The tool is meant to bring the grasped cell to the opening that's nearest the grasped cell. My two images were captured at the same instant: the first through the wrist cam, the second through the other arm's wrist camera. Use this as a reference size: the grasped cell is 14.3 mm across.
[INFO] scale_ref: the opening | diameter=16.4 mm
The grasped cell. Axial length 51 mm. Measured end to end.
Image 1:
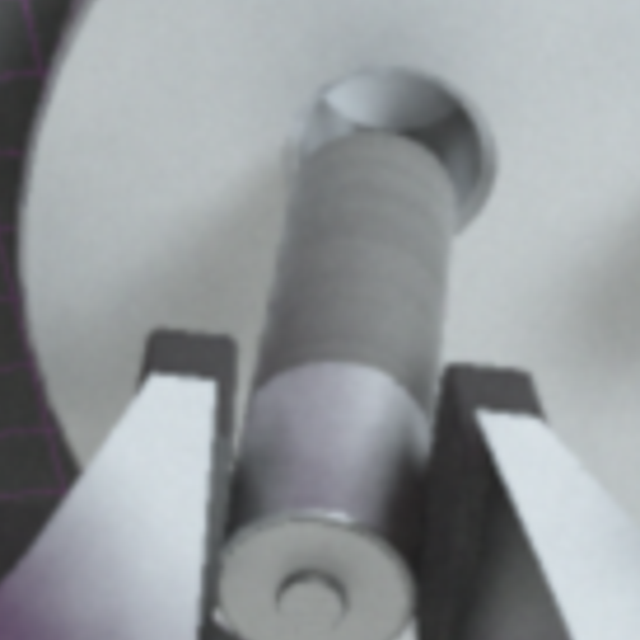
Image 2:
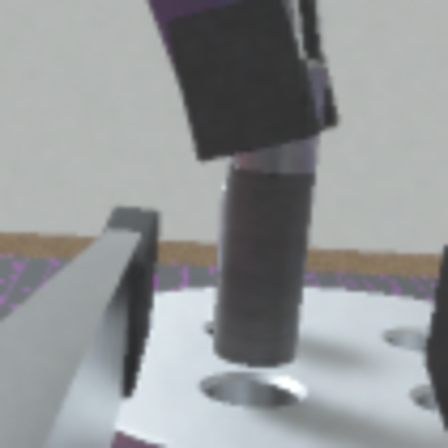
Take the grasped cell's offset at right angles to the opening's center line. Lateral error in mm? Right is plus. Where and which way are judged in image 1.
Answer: -1 mm
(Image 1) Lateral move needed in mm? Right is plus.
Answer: 1 mm
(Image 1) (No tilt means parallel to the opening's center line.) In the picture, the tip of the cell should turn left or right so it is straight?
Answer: left
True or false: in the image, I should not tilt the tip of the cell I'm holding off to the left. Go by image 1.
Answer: False
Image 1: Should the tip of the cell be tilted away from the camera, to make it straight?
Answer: Yes
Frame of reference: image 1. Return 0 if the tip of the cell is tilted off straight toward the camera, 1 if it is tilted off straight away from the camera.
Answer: 0
